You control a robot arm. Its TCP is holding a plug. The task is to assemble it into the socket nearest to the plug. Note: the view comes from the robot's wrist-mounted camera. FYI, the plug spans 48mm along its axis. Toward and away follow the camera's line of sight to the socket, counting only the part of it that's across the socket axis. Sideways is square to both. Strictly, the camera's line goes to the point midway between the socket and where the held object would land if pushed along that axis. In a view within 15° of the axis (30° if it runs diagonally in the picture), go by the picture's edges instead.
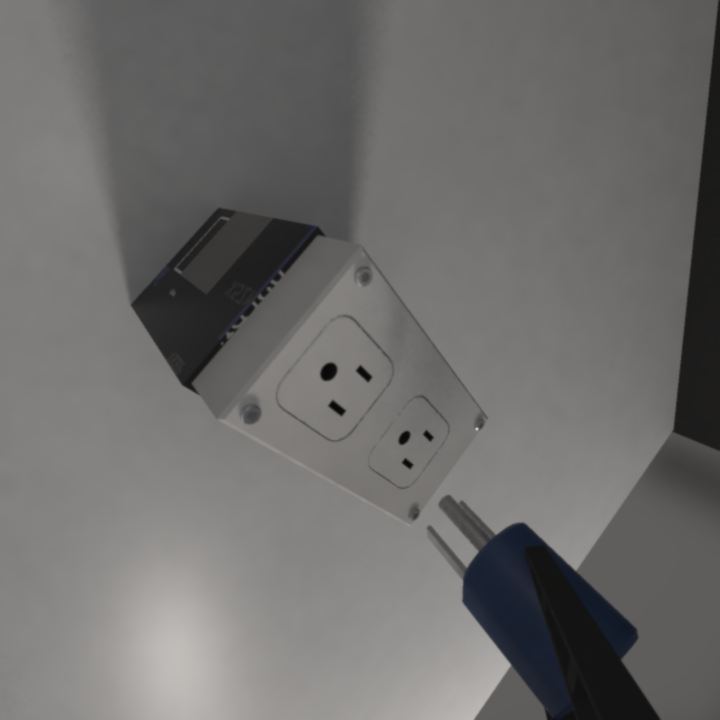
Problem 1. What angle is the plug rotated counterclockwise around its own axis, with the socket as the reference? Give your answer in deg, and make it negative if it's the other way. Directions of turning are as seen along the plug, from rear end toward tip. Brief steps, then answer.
Across its tip, its midline runs from (425, 524) to (461, 496)
Matched to the socket, that would run from (427, 527) to (460, 492)
So it's rolled about 23° clockwise
Final answer: -23
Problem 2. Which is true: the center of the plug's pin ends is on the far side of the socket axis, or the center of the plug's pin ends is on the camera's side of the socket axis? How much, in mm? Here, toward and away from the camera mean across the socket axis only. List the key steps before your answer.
Tip at (443, 509), socket at (412, 444)
Gap along the axis ≈ 25.9 mm
Pushed straight in, it lands at (388, 463)
Its miss has a component of 7.6 px towards the camera
Scale that way ≈ 1.68 px/mm
Offset = 7.6 / 1.68 = 4.5 mm
Final answer: camera's side, 4.5 mm
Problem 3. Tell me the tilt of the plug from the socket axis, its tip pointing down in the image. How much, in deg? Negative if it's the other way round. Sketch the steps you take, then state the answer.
Tip at (443, 509)
30 mm back along its center line: (527, 602)
If it were straight, that would be at (535, 587)
The difference has a component of 17.7 px down in the image
At about 4.17 px/mm, that's 17.7 / 4.17 = 4.2 mm
Its rear end leans asin(4.2 / 30) = 8° that way, so its tip points up in the image
Final answer: -8
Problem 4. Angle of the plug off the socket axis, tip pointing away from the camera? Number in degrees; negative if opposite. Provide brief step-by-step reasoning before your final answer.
If it were straight, the plug would be seen about 64° from end-on
It's seen about 70° from end-on
Its rear end leans 70 - 64 = 6° away from the camera, so its tip points towards the camera
Final answer: -6
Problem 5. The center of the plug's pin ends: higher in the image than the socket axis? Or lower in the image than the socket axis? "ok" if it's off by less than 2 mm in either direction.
lower
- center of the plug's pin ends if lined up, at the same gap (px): (469, 486)
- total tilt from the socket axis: 10 degrees
